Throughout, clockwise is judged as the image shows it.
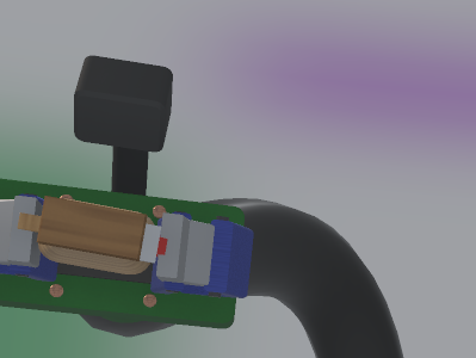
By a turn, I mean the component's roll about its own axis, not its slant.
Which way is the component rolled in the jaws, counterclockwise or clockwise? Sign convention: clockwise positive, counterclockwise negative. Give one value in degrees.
4
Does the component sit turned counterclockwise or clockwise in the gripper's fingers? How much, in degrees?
Clockwise, 4°
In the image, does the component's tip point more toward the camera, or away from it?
Toward
